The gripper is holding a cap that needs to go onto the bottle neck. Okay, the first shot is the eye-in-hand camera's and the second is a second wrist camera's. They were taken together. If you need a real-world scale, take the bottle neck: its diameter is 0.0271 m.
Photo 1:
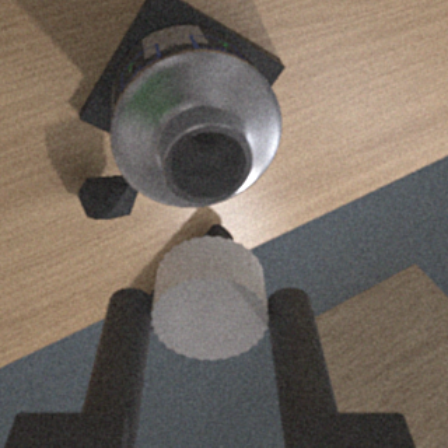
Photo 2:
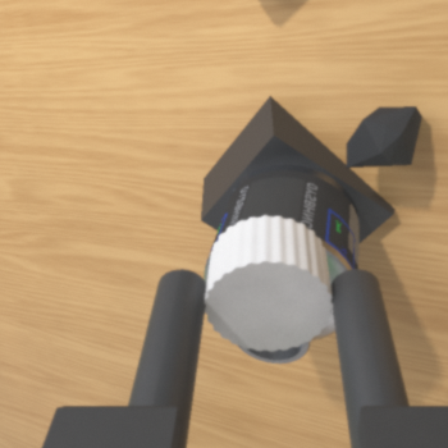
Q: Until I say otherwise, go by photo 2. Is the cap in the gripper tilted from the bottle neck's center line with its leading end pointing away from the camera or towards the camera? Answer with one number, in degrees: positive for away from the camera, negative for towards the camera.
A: 3

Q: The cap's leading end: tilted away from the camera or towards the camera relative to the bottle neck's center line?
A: Away

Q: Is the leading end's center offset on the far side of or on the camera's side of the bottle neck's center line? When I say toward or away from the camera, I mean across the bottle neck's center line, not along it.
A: Camera's side

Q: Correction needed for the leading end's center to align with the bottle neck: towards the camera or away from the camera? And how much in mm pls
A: Away, 39.0 mm

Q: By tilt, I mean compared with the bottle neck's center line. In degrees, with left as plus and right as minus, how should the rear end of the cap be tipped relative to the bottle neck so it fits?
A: +10°

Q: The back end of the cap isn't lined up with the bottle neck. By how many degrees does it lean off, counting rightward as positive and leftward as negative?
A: +10°
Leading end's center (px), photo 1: (210, 277)
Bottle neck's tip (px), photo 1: (208, 166)
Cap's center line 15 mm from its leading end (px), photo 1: (210, 316)
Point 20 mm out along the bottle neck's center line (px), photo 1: (222, 206)
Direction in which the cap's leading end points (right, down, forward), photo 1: [0.00, -0.43, 0.90]
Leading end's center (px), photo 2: (268, 260)
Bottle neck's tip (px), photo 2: (269, 338)
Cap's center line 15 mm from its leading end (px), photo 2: (268, 304)
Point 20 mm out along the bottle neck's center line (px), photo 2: (258, 399)
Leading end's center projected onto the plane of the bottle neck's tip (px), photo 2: (270, 252)
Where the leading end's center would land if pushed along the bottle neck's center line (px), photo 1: (208, 270)
